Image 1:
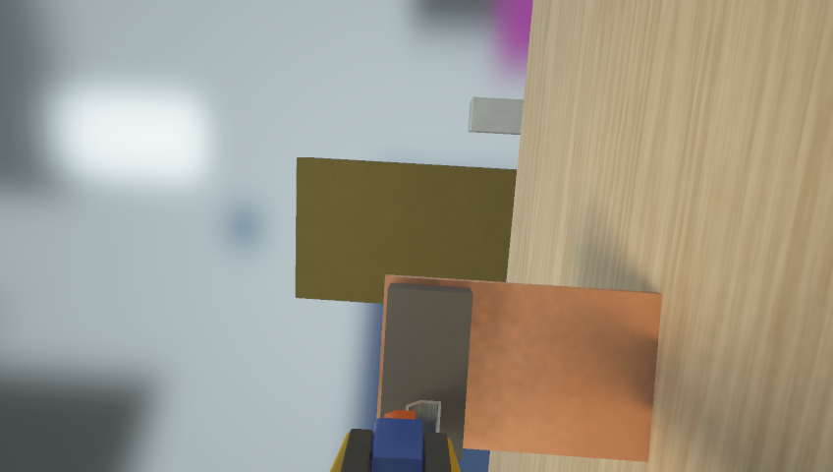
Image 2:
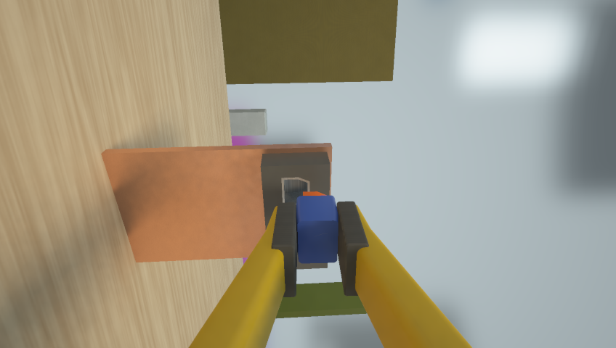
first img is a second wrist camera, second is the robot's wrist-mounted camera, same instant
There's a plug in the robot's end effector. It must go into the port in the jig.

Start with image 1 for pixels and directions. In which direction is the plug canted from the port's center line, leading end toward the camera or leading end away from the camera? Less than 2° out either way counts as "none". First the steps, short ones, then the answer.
Leading end at (398, 426)
20 mm back along its center line: (396, 463)
If it were straight, that would be at (394, 456)
The difference has a component of 6.8 px away from the camera
At about 3.2 px/mm, that's 6.8 / 3.2 = 2.1 mm
Its rear end leans asin(2.1 / 20) = 6° that way, so its leading end points toward the camera
=> Toward
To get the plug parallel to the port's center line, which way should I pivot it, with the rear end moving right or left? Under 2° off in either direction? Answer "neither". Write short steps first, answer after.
Leading end at (398, 426)
20 mm back along its center line: (396, 463)
If it were straight, that would be at (394, 456)
The difference has a component of 2.9 px right
At about 3.26 px/mm, that's 2.9 / 3.26 = 0.9 mm
Its rear end leans asin(0.9 / 20) = 3° that way, so its leading end points left
=> Left
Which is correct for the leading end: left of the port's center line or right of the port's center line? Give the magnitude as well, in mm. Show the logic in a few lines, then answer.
Leading end at (398, 426), port at (422, 420)
Gap along the axis ≈ 9.3 mm
Pushed straight in, it lands at (400, 415)
Its miss has a component of 22.3 px left
Scale that way ≈ 2.7 px/mm
Offset = 22.3 / 2.7 = 8.3 mm
=> 8.3 mm left
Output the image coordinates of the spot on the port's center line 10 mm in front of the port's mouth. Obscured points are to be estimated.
(422, 433)
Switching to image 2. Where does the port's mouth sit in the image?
(295, 191)
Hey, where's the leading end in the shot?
(314, 204)
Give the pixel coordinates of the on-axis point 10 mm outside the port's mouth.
(296, 203)
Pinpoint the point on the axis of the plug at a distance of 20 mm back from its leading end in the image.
(316, 227)
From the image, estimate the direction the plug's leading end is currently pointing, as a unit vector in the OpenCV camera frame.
[-0.02, -0.37, 0.93]
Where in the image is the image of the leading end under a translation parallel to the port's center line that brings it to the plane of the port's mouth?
(313, 193)
